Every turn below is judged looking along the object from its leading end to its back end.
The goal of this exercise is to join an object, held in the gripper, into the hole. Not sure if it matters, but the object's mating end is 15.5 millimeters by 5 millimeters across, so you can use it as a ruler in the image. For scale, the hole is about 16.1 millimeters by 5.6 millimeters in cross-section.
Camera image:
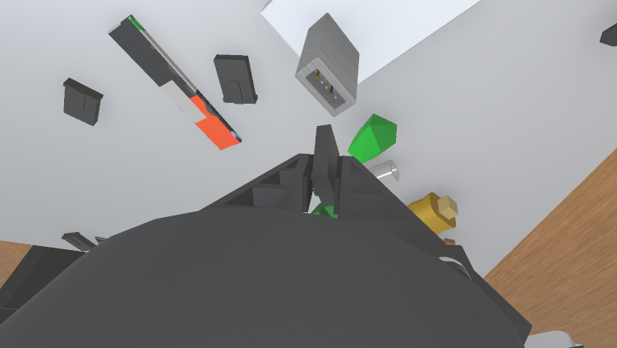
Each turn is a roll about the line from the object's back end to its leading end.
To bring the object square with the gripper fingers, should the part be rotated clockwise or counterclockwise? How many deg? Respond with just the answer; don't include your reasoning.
counterclockwise, 13 degrees

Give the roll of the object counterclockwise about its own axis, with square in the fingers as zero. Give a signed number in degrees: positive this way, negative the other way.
-13
